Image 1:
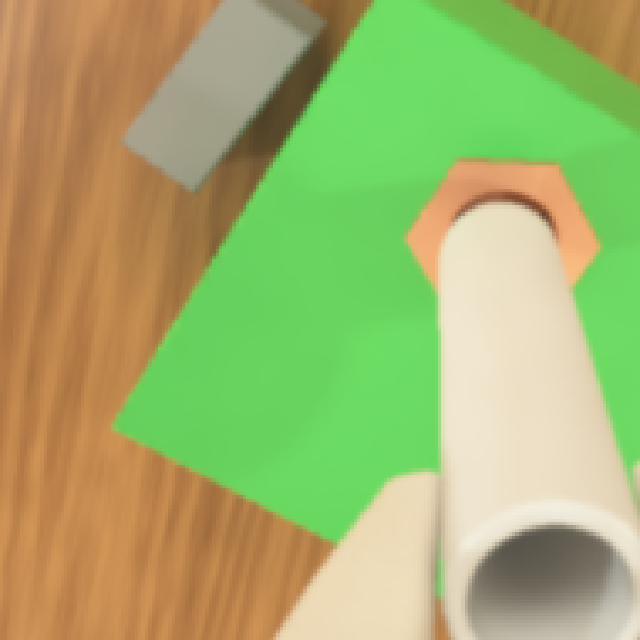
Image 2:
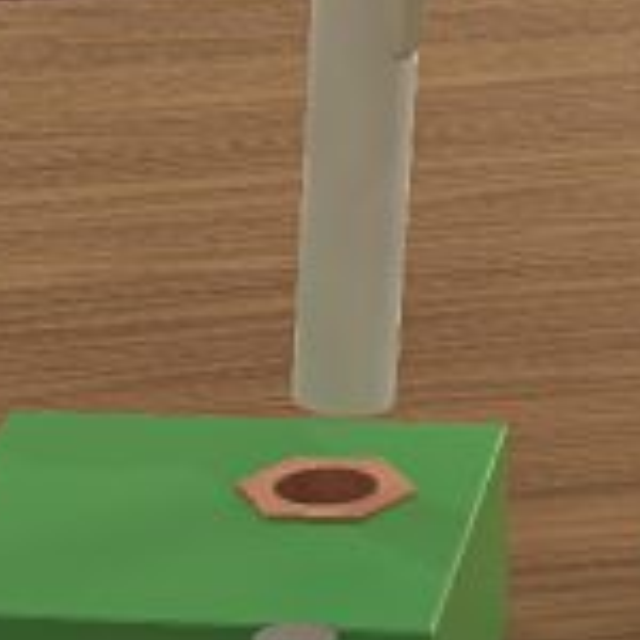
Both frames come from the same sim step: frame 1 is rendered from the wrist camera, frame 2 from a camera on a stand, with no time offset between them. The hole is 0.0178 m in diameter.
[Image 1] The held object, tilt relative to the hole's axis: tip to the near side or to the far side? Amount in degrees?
Far side, 3.7°

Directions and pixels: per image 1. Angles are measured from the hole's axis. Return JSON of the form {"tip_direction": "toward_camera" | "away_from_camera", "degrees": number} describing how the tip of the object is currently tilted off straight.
{"tip_direction": "away_from_camera", "degrees": 3.7}

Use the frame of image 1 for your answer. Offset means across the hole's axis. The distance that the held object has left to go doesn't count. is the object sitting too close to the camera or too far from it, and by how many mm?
too close to the camera, 3.8 mm

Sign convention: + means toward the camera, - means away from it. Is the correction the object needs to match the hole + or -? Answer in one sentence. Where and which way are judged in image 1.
The correction is -.

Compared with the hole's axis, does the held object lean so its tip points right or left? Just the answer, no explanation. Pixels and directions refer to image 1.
Left

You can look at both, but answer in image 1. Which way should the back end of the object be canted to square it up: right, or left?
It should be canted left.
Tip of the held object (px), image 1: (499, 259)
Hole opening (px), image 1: (503, 242)
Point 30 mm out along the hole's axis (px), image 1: (501, 332)
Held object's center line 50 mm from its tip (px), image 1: (525, 433)
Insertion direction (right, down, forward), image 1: [-0.02, -0.31, 0.95]
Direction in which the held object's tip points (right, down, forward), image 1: [-0.09, -0.25, 0.97]
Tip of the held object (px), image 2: (343, 397)
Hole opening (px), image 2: (325, 486)
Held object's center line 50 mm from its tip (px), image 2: (360, 104)
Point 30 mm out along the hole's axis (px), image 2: (320, 315)
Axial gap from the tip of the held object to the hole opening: 15.0 mm
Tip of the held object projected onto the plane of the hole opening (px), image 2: (345, 481)
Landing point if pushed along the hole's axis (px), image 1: (500, 220)

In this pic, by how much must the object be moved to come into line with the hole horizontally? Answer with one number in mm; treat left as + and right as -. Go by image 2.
+3.4 mm

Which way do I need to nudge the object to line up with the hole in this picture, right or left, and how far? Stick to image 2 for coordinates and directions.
Left, 3.4 mm
